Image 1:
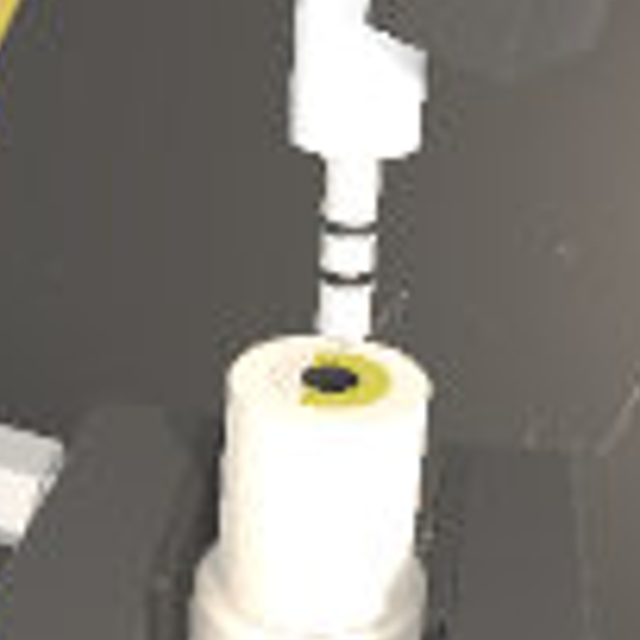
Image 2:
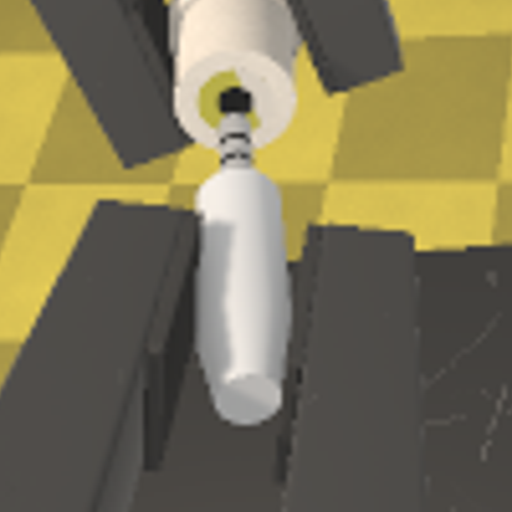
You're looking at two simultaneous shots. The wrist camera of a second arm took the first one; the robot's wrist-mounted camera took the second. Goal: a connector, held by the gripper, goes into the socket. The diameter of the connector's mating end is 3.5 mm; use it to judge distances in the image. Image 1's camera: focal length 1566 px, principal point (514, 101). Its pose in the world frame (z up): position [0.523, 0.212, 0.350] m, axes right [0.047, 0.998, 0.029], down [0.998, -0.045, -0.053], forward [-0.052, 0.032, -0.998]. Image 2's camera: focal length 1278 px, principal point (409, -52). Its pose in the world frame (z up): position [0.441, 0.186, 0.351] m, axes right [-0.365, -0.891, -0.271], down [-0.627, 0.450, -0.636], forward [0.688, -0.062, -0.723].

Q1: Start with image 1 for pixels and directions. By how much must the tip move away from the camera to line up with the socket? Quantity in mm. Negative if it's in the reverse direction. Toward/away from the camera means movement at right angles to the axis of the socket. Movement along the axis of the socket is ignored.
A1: -1

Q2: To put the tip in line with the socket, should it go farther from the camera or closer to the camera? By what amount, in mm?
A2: closer, 1 mm
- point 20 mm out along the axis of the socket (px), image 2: (234, 213)
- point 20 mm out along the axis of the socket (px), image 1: (354, 95)
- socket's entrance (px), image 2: (235, 102)
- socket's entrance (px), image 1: (330, 378)
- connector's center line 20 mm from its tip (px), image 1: (360, 49)

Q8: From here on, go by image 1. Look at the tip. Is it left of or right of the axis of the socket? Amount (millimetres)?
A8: right, 1 mm

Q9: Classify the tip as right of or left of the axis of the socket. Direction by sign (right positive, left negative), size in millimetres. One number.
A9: 1
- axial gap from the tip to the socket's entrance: 3 mm
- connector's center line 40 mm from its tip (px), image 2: (248, 396)
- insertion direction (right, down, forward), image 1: [-0.11, 0.95, 0.28]
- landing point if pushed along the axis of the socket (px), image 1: (339, 373)
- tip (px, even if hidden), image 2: (234, 124)
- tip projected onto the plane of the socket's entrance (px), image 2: (234, 110)
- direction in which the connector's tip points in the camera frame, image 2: [-0.15, -0.44, 0.89]
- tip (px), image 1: (343, 336)
